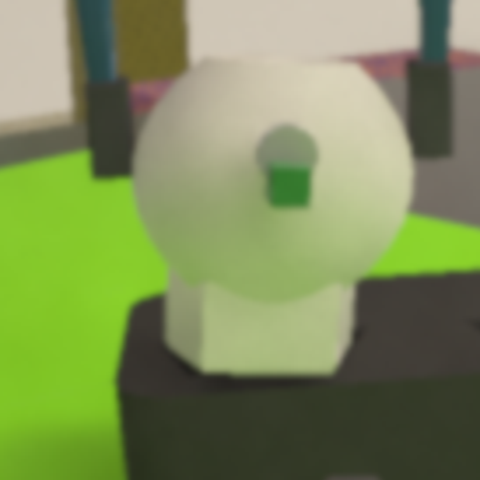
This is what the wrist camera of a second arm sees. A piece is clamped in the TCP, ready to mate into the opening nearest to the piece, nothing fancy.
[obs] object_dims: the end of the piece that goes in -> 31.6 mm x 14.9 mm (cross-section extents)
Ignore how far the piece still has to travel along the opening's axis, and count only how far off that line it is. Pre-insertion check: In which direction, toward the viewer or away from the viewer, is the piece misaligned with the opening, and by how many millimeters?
Toward the viewer, 11.1 mm

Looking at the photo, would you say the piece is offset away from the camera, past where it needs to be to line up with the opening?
No

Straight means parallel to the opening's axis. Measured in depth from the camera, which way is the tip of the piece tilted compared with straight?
Toward the camera

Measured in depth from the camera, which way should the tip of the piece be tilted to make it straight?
Away from the camera

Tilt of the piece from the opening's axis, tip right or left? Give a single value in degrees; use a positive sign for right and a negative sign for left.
-7

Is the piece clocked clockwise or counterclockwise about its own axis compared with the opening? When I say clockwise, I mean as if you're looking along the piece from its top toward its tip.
counterclockwise

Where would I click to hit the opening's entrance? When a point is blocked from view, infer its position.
(263, 351)

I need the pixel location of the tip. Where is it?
(263, 360)

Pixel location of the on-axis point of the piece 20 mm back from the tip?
(269, 240)

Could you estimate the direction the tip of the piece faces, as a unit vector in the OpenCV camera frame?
[-0.10, 0.96, 0.25]

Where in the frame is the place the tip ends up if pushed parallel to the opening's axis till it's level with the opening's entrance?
(264, 373)
